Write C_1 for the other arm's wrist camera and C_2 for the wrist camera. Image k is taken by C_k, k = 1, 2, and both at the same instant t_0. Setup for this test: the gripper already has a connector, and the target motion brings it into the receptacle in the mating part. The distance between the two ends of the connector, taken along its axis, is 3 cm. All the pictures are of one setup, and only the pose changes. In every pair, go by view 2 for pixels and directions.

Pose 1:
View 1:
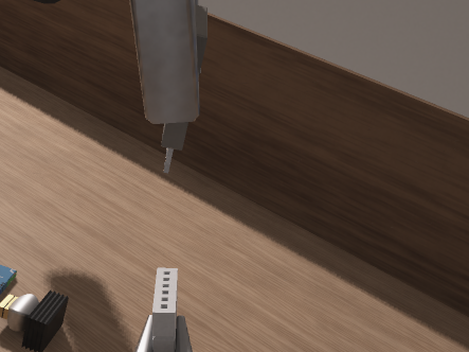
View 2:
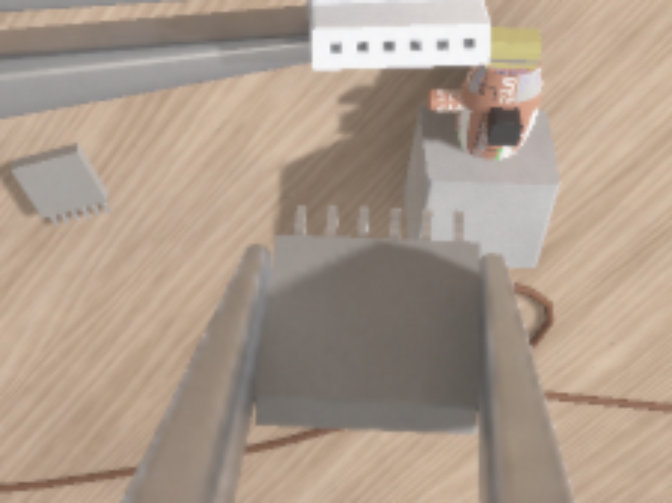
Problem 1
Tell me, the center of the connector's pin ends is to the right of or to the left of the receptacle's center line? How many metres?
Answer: Left, 0.0058 m
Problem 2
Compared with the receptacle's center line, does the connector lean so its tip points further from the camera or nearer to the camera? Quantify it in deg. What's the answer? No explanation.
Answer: Nearer, 10 degrees
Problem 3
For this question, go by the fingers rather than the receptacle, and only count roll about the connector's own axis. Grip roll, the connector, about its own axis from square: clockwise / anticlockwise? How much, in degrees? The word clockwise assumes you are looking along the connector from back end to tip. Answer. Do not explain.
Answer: 0 degrees
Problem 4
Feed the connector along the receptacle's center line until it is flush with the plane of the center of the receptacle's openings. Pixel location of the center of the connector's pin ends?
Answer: (357, 52)
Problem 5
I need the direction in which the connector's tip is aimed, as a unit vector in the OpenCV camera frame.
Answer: [0.06, -0.69, 0.72]

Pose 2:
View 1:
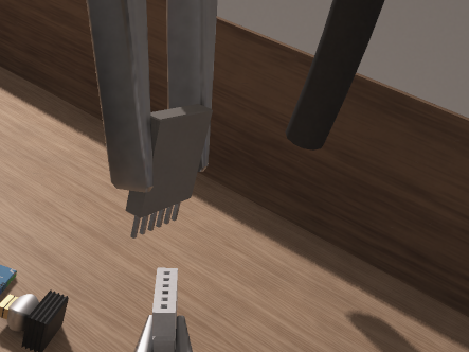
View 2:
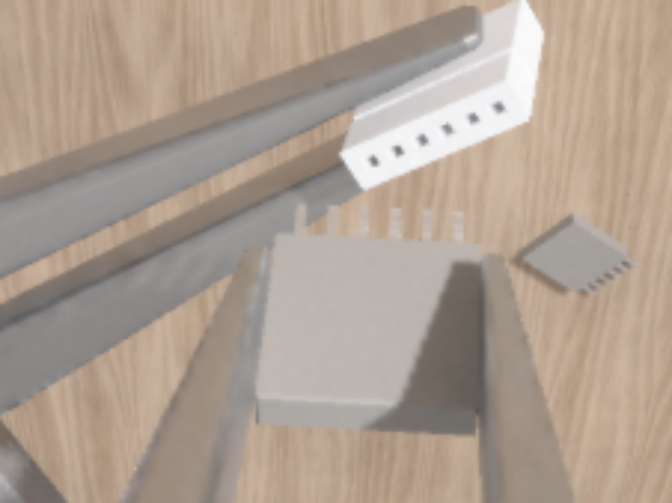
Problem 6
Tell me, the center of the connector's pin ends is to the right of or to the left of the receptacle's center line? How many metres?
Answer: Left, 0.0037 m
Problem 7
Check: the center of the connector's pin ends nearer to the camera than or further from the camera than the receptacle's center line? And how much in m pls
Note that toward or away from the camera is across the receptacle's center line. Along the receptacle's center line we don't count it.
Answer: Nearer, 0.0004 m
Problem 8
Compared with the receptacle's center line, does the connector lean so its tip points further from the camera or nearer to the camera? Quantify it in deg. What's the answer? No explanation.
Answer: Nearer, 9 degrees
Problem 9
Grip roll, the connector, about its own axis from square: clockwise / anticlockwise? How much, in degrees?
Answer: Clockwise, 1 degree
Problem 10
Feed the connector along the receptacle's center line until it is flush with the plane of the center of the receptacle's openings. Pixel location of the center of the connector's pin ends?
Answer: (404, 126)
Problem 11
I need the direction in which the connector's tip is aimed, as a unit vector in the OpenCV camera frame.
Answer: [0.06, -0.69, 0.72]

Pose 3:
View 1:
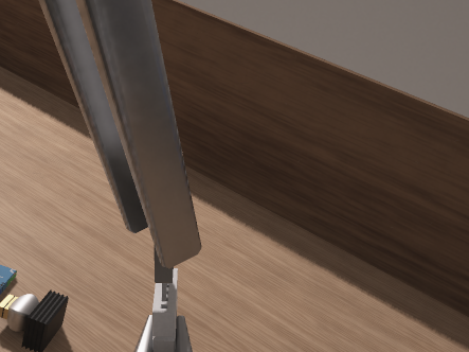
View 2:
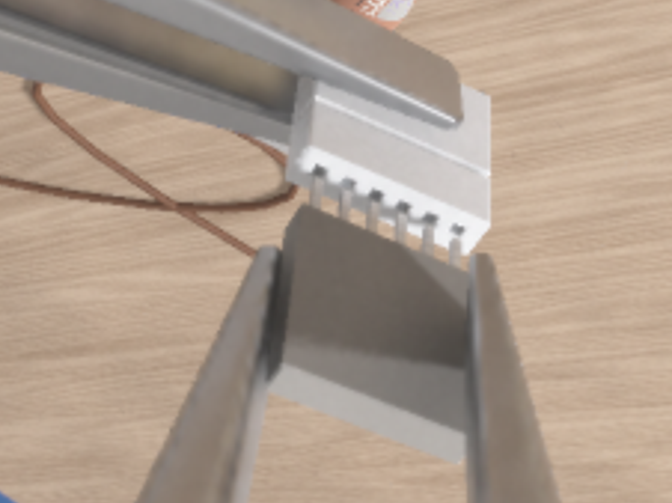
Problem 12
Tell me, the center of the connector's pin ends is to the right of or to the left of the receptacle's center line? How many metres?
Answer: 0.0000 m
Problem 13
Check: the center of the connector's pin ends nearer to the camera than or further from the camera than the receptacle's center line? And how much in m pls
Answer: Nearer, 0.0001 m
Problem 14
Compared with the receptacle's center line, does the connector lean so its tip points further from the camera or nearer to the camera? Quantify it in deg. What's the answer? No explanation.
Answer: 0 degrees
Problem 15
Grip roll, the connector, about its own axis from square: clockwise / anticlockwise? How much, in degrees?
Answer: Clockwise, 28 degrees
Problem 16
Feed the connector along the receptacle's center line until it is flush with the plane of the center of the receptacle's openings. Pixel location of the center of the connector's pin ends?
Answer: (388, 200)
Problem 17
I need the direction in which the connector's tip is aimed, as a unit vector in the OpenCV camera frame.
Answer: [0.07, -0.68, 0.73]

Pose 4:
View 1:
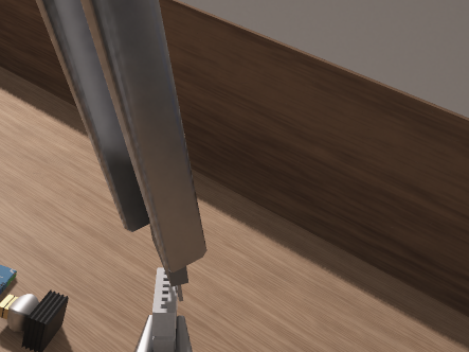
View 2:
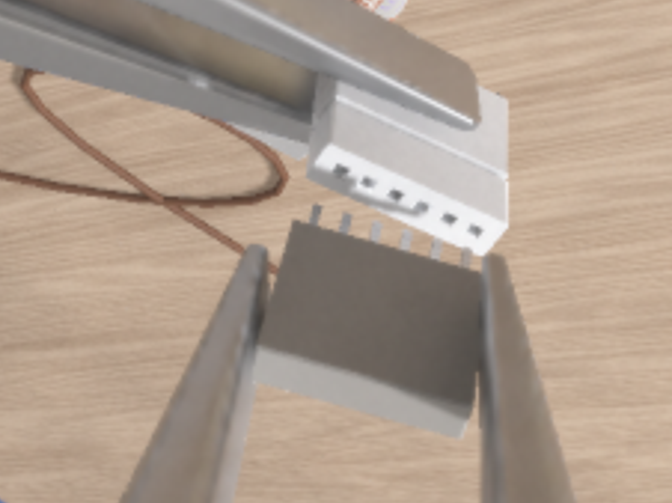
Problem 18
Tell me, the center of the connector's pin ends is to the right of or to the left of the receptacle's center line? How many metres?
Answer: Left, 0.0016 m
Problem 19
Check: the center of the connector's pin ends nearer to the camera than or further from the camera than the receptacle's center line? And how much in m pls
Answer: Further, 0.0014 m
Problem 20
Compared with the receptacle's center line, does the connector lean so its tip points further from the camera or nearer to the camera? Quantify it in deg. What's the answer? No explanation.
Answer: Further, 11 degrees
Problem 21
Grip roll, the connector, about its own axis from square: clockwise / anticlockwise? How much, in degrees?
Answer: Clockwise, 14 degrees
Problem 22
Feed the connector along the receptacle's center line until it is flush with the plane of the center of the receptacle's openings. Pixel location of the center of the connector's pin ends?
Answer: (393, 209)
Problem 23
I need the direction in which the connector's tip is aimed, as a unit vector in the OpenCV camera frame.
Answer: [0.13, -0.54, 0.83]

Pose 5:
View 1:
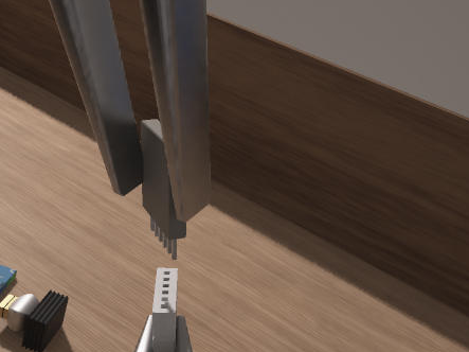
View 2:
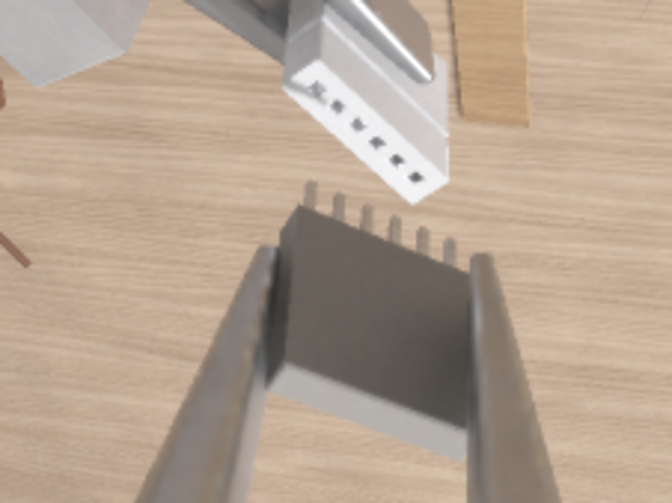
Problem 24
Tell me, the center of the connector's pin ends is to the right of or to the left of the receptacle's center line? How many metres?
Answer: Right, 0.0021 m
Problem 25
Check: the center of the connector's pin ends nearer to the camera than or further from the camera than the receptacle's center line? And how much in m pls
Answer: Further, 0.0010 m
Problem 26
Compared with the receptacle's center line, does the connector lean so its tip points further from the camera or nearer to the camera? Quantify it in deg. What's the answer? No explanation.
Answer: 0 degrees
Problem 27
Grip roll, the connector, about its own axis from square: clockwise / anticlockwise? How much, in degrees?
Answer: Clockwise, 27 degrees
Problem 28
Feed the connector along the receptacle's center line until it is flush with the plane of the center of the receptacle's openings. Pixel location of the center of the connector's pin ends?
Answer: (383, 141)
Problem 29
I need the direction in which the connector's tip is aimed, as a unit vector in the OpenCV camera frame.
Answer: [0.04, -0.67, 0.74]
